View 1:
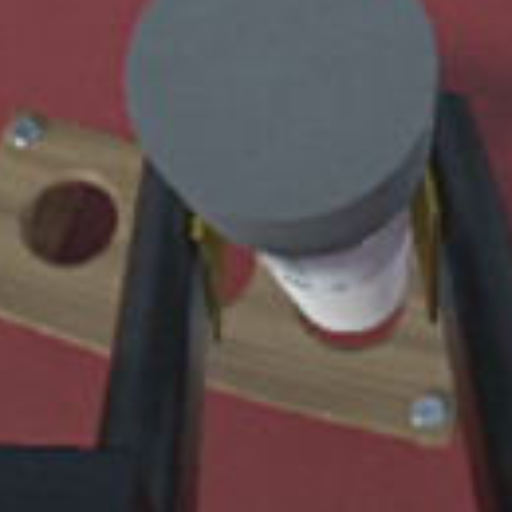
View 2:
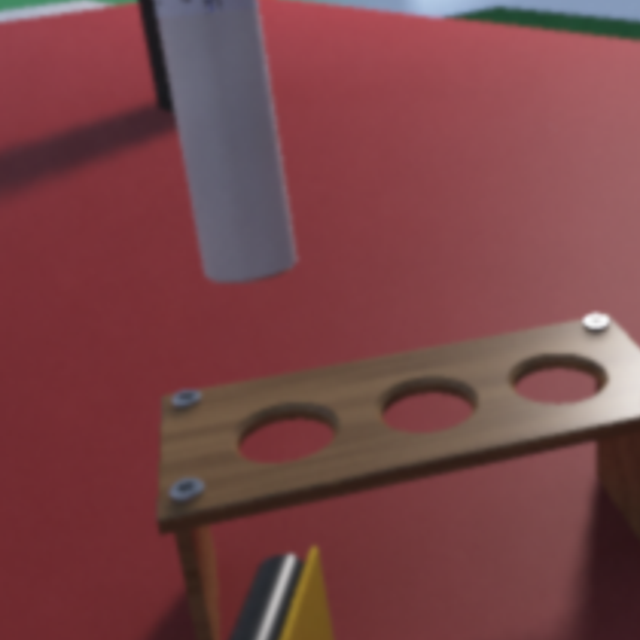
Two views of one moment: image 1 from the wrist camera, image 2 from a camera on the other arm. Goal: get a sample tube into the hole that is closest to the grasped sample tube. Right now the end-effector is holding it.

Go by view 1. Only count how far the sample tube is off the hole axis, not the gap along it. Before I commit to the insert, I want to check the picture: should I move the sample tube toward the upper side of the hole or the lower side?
Move it toward the upper side in the picture.
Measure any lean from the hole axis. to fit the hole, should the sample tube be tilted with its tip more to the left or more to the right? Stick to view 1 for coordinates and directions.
left
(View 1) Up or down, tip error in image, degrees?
Up 7°
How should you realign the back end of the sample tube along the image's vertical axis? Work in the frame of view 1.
Tilt it up
